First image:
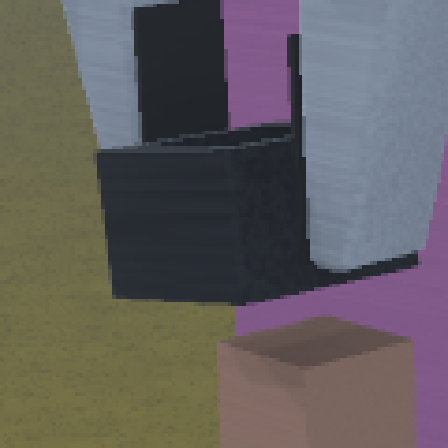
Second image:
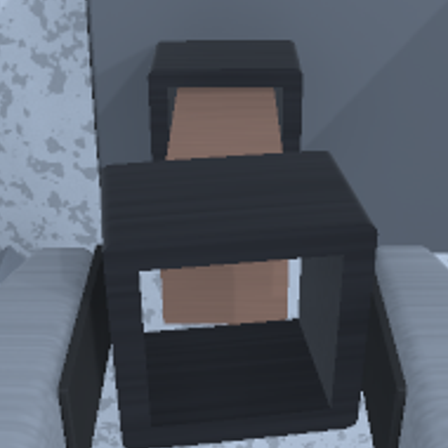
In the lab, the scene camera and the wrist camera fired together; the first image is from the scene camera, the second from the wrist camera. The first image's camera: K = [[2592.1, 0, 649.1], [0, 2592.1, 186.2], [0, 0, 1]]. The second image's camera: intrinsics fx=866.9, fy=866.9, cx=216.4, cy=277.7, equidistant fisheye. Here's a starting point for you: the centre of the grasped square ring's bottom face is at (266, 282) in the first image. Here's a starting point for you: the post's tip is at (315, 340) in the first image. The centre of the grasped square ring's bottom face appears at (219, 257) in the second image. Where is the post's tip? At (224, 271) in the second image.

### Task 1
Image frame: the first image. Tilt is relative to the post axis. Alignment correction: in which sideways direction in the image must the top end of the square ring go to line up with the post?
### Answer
Right
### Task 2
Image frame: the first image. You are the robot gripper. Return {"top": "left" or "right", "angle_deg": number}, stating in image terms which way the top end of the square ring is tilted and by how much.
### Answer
{"top": "left", "angle_deg": 5}
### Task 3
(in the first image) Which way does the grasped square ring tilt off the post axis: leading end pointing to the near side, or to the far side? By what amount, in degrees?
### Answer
Near side, 7°
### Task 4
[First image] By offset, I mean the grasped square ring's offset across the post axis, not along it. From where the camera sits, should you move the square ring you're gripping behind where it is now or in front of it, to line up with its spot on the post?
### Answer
Behind
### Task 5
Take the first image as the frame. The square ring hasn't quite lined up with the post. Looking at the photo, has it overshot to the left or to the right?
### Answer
It has overshot to the left.
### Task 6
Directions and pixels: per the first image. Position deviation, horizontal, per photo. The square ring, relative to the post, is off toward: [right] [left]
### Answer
Left
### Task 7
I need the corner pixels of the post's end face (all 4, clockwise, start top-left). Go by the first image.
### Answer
(216, 341), (325, 314), (414, 339), (304, 368)
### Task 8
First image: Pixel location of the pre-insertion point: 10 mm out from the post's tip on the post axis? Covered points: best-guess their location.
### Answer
(313, 264)
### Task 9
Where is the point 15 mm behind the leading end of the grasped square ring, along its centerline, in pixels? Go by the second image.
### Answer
(237, 327)
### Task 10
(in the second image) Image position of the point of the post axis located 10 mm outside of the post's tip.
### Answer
(224, 312)
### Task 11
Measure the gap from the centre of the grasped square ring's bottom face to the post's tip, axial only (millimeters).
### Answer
9 mm
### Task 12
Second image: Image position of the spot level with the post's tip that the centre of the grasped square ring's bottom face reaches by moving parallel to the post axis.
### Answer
(220, 222)
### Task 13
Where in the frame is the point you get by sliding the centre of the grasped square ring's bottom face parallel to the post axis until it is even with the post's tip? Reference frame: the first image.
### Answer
(269, 354)
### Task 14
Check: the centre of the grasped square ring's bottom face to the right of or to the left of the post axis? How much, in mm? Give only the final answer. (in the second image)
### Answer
Left, 1 mm
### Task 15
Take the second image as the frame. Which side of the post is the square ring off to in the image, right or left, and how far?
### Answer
Left, 1 mm
